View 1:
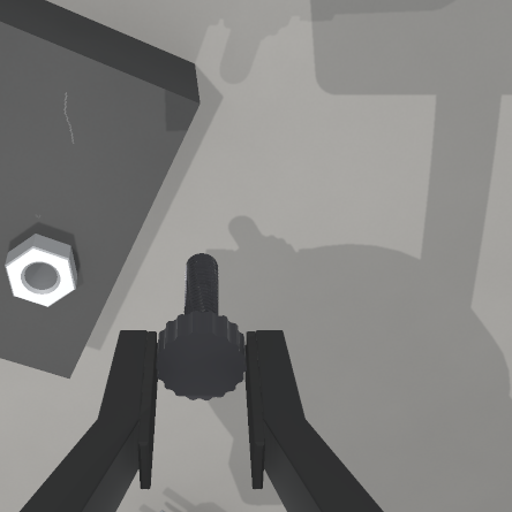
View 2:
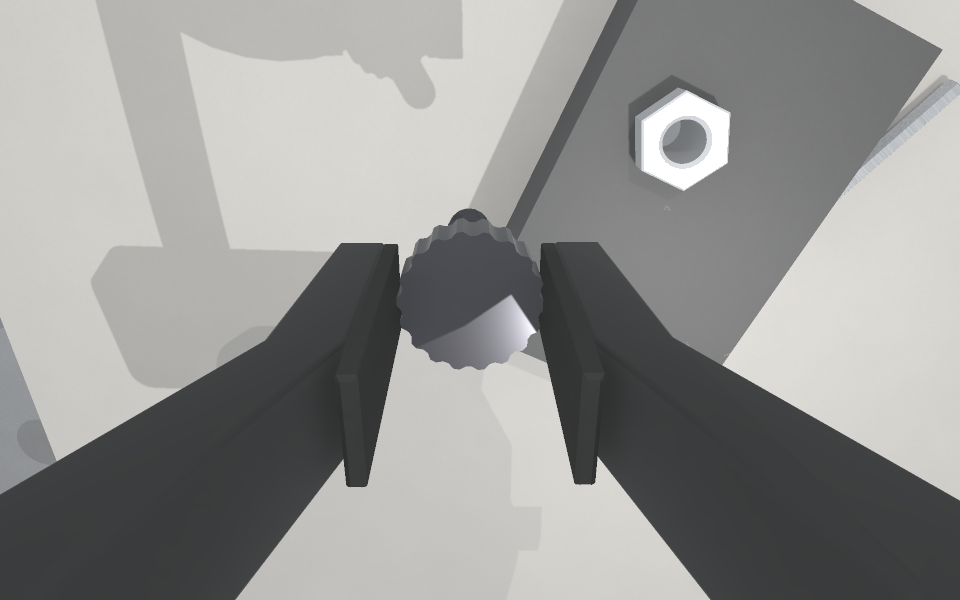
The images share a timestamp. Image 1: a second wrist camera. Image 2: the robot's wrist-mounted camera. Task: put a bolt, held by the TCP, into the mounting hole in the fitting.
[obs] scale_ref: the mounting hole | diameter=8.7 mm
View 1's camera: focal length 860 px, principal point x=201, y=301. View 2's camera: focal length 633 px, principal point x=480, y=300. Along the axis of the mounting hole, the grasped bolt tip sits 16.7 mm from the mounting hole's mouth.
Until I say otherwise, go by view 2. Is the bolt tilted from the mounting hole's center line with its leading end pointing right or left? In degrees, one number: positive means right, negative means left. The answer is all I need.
-3.3
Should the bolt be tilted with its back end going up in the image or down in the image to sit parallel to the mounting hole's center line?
down
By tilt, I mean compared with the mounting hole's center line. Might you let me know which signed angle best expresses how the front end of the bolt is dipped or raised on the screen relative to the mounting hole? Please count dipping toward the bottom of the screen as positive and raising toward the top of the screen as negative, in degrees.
+1.7°
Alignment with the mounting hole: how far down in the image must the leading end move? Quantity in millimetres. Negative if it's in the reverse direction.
-13.2
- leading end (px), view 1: x=201, y=265
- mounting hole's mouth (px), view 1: x=40, y=278
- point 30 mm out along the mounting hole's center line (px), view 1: x=28, y=347
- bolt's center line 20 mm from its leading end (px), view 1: x=201, y=316
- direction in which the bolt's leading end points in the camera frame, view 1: [0.01, -0.60, 0.80]
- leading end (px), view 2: x=469, y=229
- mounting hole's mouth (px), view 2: x=685, y=142
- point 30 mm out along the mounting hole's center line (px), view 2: x=736, y=174
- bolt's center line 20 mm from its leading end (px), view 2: x=469, y=262
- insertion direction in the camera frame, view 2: [0.04, -0.39, 0.92]
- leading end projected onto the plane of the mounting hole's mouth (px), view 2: x=473, y=206
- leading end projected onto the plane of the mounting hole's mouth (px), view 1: x=198, y=231
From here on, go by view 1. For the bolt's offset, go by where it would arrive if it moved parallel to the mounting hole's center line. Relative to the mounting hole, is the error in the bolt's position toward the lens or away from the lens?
Toward the lens
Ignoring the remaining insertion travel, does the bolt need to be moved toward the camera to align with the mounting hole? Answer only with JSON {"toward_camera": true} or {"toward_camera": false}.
{"toward_camera": false}
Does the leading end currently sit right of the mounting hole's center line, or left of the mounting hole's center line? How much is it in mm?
40.6 mm right
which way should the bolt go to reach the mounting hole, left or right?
left
